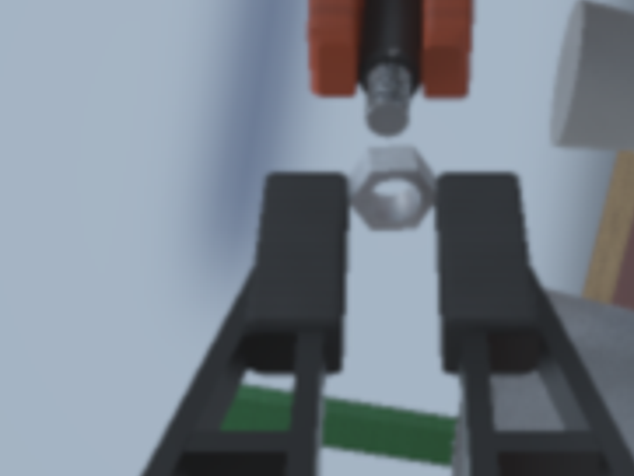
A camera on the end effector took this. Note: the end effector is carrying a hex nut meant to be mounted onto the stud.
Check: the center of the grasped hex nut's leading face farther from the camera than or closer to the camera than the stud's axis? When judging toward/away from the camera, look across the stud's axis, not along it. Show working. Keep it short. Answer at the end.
Leading end at (390, 175), stud at (387, 120)
Gap along the axis ≈ 8.7 mm
Pushed straight on, it lands at (392, 133)
Its miss has a component of 12.4 px farther from the camera
Scale that way ≈ 6.17 px/mm
Offset = 12.4 / 6.17 = 2.0 mm
Final answer: farther
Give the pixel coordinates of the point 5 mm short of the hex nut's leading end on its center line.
(393, 200)
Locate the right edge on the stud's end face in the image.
(409, 121)
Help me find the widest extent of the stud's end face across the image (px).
44
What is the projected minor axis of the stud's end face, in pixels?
36
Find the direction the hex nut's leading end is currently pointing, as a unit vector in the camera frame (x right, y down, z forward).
[-0.09, -0.63, 0.78]
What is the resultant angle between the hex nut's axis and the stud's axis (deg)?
7
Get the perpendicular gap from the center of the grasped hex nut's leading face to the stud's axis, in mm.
2.2
